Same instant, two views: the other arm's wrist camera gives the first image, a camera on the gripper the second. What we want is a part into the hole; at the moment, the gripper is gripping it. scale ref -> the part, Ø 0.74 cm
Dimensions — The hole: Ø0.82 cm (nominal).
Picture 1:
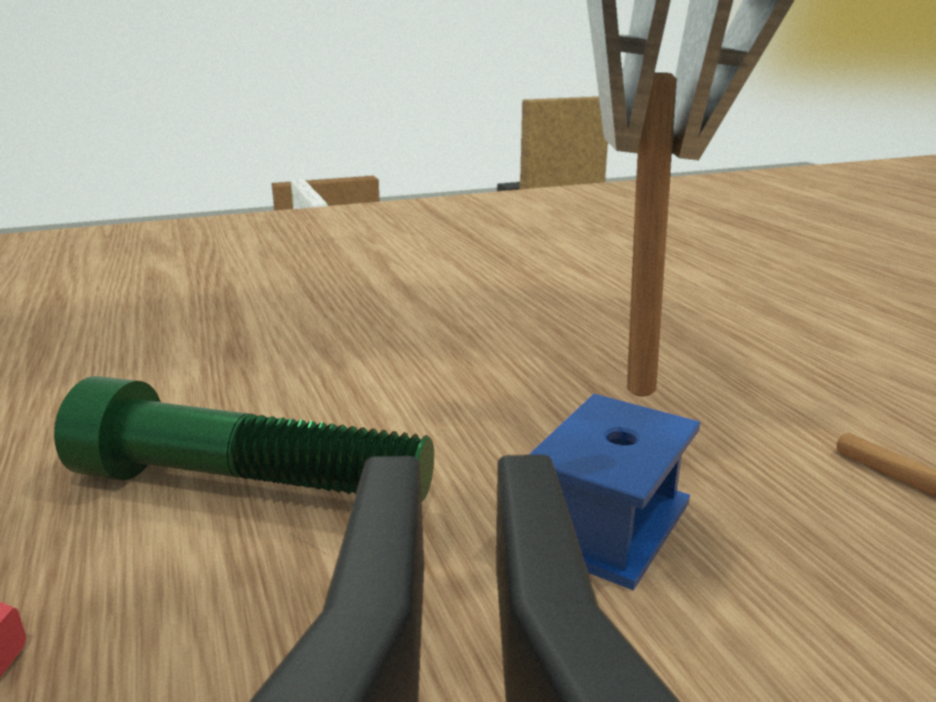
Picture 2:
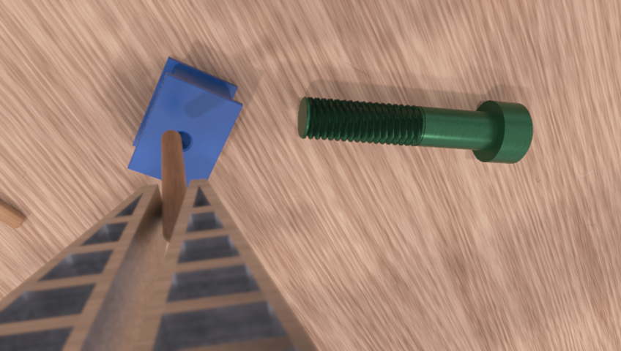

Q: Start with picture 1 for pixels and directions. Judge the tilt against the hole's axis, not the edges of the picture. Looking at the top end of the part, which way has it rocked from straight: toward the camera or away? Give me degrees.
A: Toward the camera, 4°
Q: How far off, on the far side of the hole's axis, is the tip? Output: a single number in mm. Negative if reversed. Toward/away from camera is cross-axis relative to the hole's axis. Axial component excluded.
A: -9
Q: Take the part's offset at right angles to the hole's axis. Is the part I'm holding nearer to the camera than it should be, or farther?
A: It's nearer than it should be.
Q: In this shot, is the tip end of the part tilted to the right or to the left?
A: It's tilted to the right.
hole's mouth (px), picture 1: (621, 436)
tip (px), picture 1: (641, 391)
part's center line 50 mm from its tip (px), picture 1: (652, 197)
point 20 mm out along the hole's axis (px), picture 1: (628, 370)
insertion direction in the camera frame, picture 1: [0.00, 0.91, 0.41]
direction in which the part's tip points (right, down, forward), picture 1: [0.05, 0.89, 0.45]
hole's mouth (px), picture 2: (180, 141)
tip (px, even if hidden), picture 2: (171, 138)
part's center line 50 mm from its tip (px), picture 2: (174, 192)
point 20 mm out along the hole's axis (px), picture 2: (180, 161)
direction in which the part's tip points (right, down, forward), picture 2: [-0.25, -0.38, 0.89]
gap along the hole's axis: 19 mm
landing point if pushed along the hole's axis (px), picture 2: (172, 121)
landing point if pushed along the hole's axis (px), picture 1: (634, 454)
